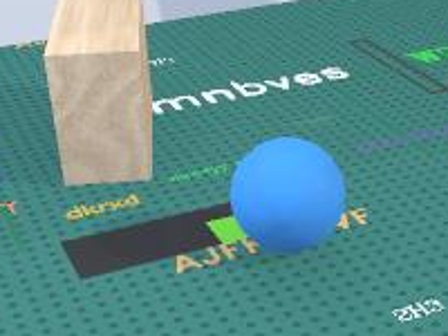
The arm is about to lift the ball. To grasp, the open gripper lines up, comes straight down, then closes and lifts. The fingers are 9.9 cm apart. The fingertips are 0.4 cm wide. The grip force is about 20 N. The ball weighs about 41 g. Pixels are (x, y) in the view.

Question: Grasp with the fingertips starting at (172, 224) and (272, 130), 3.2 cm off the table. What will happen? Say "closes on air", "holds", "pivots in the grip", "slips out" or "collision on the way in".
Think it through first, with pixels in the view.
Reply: Way in: clear.
Between the pads: nothing. They close 0.2 cm to the side of it.
Answer: closes on air
